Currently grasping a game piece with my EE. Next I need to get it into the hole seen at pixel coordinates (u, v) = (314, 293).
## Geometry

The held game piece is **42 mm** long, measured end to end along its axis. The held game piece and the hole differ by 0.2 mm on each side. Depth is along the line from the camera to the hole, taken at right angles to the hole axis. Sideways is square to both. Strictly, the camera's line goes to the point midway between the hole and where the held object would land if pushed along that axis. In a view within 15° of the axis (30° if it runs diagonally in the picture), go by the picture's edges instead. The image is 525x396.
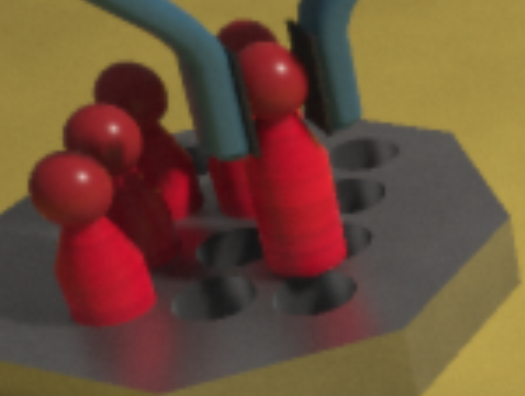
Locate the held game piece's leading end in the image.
(306, 258)

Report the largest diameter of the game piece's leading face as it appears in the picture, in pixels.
75 px

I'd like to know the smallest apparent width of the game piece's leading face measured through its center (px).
35 px

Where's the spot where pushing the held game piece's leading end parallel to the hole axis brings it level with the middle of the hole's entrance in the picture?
(307, 261)

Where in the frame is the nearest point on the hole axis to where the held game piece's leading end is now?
(313, 289)

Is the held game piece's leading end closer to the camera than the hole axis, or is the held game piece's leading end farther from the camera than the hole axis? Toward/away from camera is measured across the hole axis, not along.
farther

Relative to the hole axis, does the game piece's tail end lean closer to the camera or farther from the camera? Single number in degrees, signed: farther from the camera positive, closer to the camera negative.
1
